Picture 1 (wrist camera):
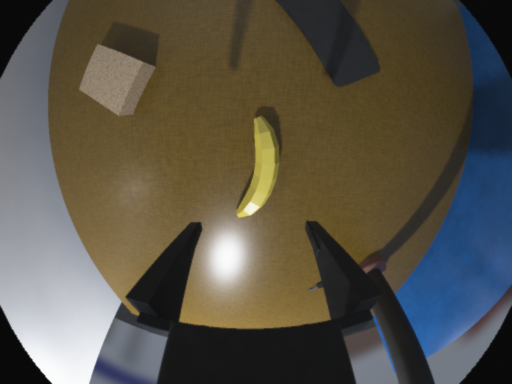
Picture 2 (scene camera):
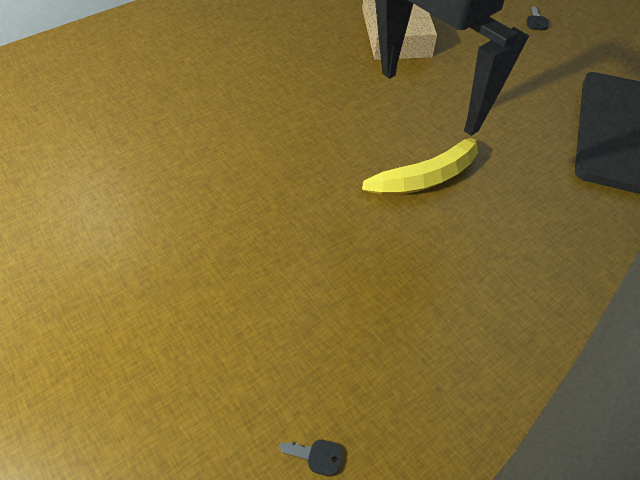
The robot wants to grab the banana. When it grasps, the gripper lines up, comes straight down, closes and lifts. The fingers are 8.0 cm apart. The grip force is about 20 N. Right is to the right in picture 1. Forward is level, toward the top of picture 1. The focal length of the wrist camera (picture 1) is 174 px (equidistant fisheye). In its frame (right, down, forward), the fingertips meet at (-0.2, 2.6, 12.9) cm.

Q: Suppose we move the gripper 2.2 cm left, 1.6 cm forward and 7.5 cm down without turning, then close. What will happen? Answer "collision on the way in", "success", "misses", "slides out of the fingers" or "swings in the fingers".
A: collision on the way in

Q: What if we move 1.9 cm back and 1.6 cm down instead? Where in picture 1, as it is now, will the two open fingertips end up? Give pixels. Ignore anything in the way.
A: (209, 232) and (297, 231)

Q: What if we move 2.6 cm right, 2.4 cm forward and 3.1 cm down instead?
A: (236, 180) and (326, 180)

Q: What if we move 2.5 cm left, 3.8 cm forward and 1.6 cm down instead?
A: (171, 173) and (273, 171)

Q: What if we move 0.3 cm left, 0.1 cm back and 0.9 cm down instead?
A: (201, 219) and (298, 218)

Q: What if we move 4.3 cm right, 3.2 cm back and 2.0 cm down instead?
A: (256, 240) and (334, 236)

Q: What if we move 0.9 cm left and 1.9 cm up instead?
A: (184, 240) and (300, 240)

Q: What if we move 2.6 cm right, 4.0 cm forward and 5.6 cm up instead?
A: (215, 229) and (396, 219)

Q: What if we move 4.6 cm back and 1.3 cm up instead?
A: (208, 276) and (299, 275)
